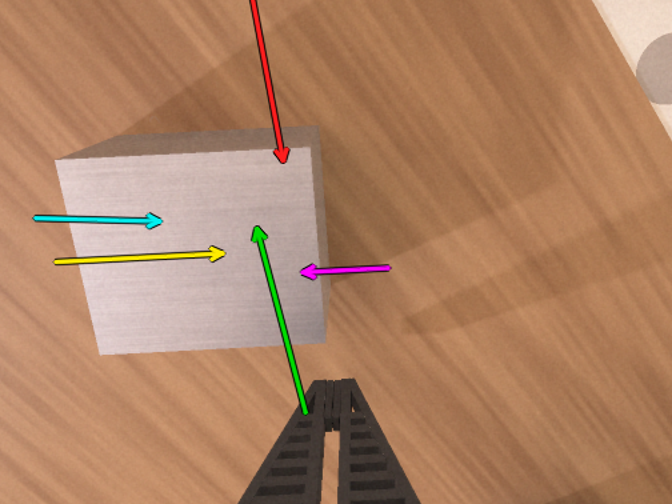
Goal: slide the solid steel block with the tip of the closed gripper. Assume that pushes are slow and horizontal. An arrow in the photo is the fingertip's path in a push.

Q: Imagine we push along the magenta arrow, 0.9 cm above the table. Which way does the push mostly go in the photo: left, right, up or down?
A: left

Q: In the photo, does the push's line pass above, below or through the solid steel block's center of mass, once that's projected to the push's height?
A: Below it

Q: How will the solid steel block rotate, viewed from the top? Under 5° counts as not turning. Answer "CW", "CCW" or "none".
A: CW
